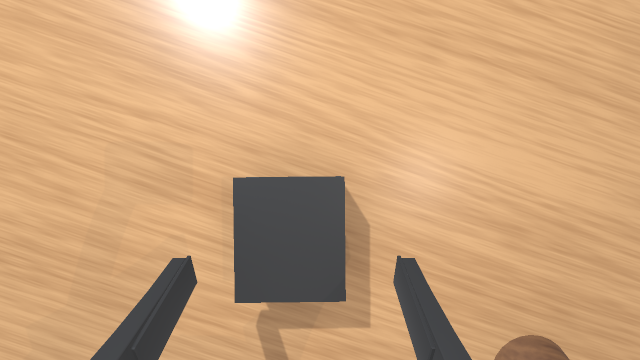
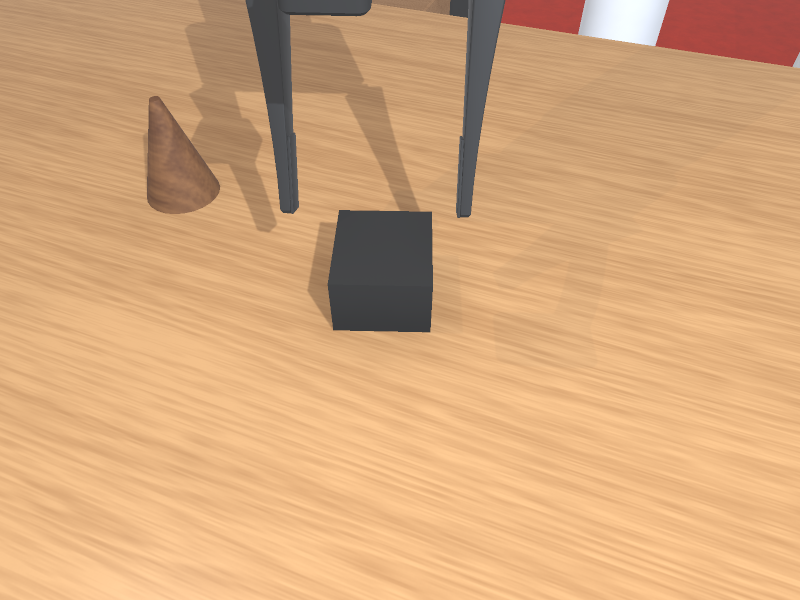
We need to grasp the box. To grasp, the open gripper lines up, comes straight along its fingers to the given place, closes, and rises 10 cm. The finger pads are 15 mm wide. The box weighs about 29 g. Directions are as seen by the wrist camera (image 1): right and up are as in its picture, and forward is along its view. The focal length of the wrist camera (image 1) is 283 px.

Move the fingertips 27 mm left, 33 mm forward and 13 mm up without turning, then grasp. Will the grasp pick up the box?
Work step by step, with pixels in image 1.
Open fingertips: (172, 224) and (329, 224)
Their height above the table: 17 mm
Way in: a finger hits the box at (332, 264).
Answer: No.

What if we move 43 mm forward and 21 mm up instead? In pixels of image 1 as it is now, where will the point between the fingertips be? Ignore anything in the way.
(301, 209)

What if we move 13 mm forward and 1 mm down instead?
(297, 261)

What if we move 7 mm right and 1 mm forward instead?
(312, 268)
